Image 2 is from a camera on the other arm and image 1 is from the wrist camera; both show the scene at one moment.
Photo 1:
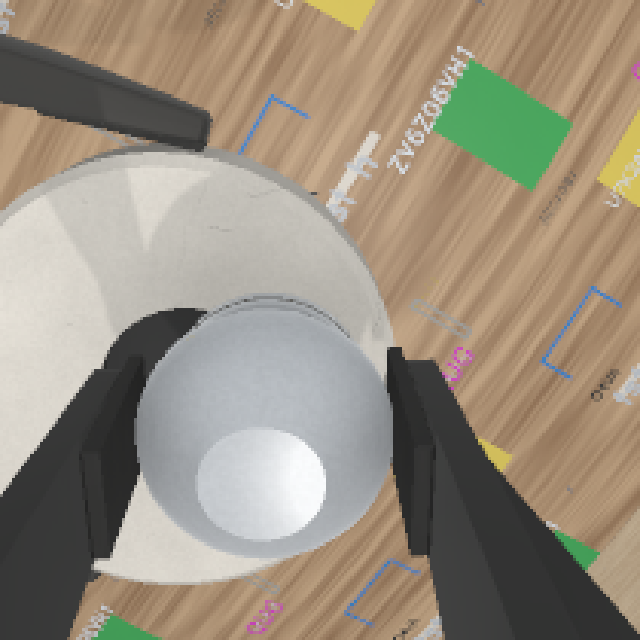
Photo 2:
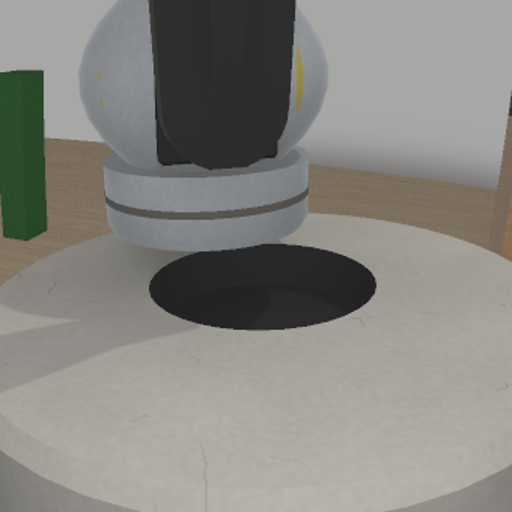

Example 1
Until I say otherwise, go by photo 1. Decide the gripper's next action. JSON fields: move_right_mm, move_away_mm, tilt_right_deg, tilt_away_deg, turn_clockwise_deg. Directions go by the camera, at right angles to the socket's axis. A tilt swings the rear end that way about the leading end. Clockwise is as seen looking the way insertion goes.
{"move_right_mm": -12.2, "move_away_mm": 7.2, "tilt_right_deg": 0, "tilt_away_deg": 0, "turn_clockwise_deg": 0}
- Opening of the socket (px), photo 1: (188,395)
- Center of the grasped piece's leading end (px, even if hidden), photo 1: (268,379)
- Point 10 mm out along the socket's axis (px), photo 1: (181,419)
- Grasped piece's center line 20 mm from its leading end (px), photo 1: (265,432)
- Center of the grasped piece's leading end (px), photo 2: (207,219)
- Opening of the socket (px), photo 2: (262,280)
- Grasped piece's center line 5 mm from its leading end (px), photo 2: (206,187)
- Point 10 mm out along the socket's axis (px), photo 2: (261,207)
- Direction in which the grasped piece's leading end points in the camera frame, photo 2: [0.00, 0.93, 0.36]
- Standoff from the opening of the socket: 5.0 mm
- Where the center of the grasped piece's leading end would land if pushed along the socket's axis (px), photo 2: (209,251)
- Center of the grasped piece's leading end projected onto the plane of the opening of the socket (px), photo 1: (269,368)
